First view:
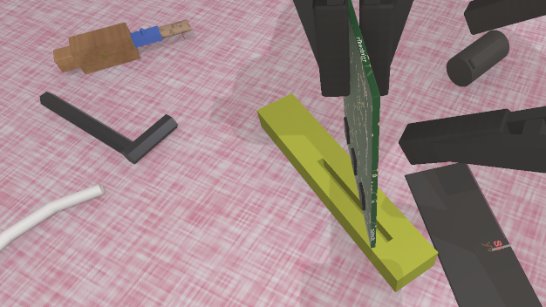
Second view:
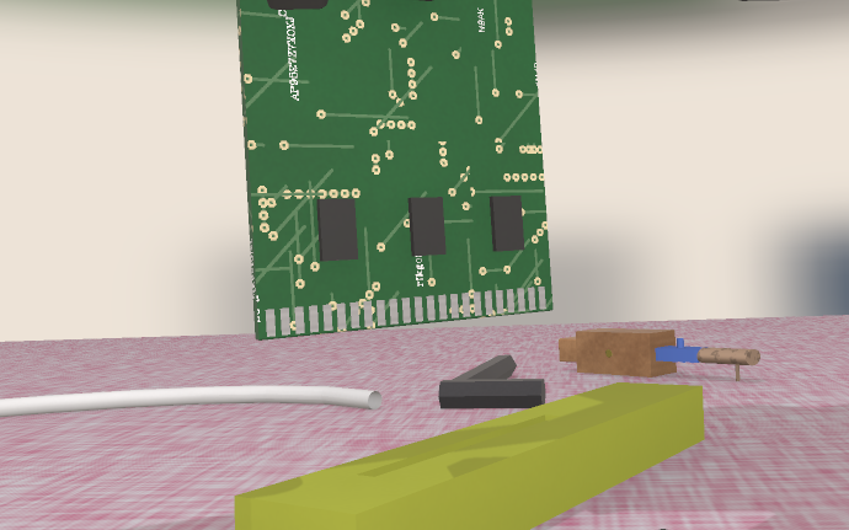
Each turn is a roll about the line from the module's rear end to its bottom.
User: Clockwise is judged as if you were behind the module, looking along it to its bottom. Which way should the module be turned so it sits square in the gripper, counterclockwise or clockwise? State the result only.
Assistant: clockwise
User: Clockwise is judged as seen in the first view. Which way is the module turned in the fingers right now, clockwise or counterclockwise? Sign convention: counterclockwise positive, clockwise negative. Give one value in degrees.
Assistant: 10.0
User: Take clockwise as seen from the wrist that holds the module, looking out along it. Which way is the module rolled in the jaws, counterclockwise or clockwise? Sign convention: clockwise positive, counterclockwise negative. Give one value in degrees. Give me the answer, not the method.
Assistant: -10.0
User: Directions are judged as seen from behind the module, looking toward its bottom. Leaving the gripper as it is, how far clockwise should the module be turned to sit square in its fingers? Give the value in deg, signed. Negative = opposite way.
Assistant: 10.0
